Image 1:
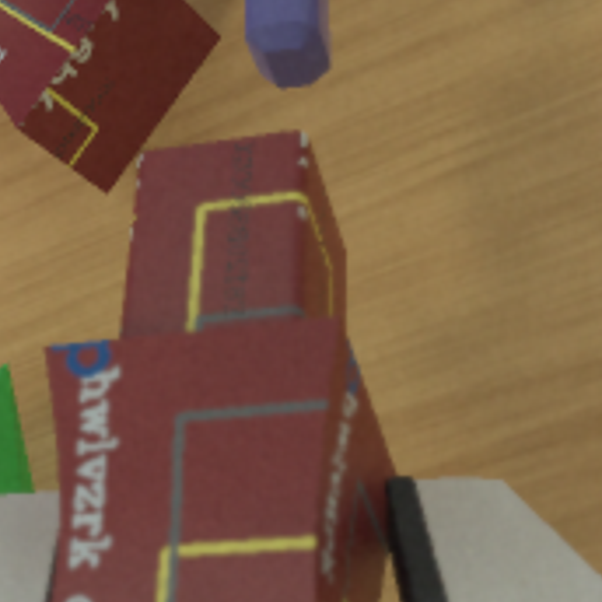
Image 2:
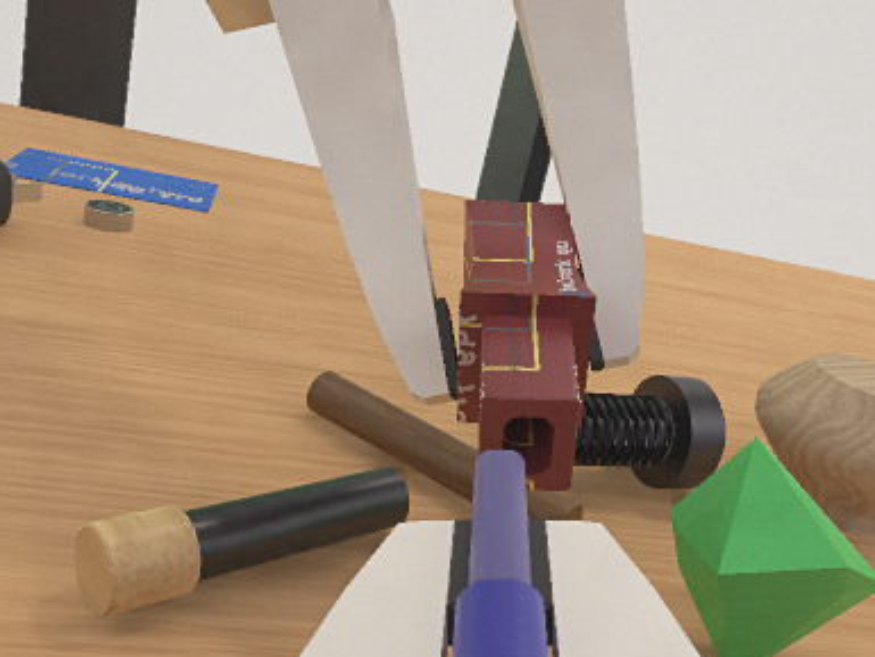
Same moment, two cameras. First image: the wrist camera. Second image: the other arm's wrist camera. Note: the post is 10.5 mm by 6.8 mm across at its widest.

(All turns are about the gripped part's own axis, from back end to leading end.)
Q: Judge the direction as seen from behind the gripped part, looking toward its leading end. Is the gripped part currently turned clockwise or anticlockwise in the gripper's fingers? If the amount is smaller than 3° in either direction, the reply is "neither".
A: anticlockwise

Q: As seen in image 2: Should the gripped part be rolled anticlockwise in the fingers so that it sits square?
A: yes
